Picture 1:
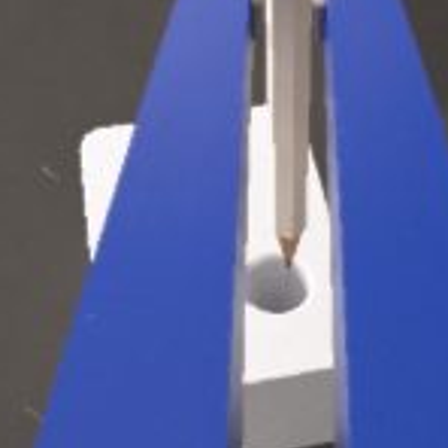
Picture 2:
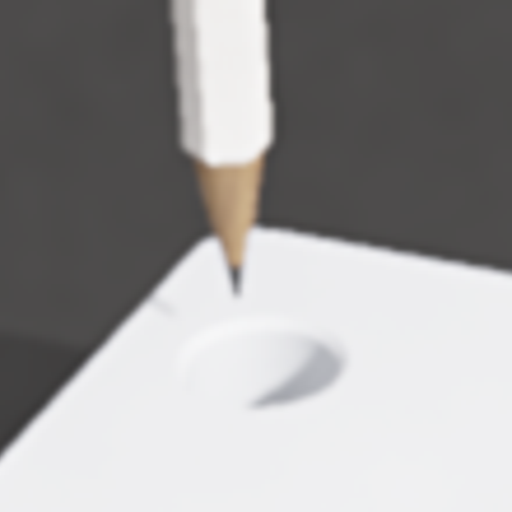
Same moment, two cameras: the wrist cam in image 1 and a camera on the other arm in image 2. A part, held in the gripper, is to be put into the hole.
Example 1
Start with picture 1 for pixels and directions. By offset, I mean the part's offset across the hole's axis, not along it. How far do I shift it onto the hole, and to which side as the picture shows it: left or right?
2 mm to the left
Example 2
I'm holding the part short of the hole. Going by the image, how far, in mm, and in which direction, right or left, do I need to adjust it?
2 mm, left
